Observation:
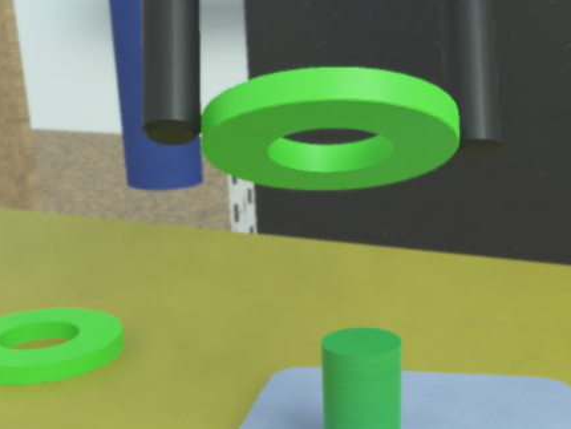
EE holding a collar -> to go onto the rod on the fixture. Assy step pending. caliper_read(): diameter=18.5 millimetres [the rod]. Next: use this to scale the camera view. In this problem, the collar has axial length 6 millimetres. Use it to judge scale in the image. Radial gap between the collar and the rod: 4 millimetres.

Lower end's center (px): (330, 151)
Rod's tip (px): (361, 341)
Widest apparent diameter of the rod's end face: 81 px
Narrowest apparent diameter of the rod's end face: 29 px
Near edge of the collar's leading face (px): (326, 100)
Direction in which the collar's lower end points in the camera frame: [0.03, 0.99, -0.13]
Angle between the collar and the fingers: 0°
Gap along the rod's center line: 43.6 mm
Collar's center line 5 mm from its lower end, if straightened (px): (329, 127)
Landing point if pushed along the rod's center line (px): (335, 344)
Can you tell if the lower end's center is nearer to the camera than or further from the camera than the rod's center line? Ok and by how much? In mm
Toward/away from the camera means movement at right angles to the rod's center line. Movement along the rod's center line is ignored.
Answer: Nearer, 1.8 mm
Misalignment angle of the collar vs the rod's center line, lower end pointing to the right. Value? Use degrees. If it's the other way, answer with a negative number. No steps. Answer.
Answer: 1
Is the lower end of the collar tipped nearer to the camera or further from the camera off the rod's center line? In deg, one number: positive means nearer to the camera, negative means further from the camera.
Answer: 29
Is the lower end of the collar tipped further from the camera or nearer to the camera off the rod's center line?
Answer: Nearer
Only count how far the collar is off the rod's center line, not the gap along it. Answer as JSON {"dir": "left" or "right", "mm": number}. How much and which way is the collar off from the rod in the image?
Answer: {"dir": "left", "mm": 6.0}
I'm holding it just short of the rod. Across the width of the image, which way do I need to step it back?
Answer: To the right.
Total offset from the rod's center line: 6.3 mm
